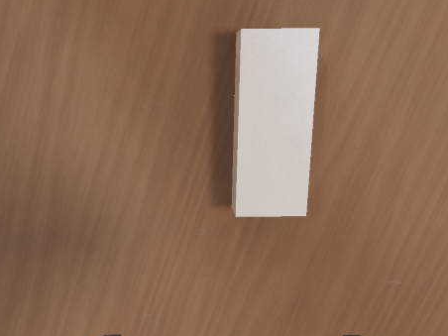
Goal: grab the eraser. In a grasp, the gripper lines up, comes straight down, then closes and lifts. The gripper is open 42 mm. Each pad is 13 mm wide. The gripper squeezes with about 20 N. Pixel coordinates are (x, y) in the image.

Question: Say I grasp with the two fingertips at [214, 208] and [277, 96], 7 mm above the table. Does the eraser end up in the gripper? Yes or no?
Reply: No
